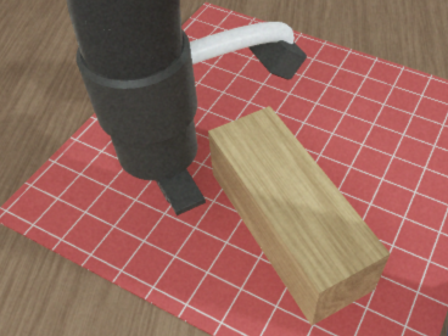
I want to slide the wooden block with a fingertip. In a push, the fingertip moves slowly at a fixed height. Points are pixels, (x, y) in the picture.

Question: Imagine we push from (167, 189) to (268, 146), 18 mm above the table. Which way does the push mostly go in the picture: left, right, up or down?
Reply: right

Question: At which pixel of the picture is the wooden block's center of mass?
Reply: (289, 208)

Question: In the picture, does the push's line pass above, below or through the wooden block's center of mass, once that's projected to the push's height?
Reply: Above it

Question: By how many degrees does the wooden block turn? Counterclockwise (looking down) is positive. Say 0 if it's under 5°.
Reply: -32
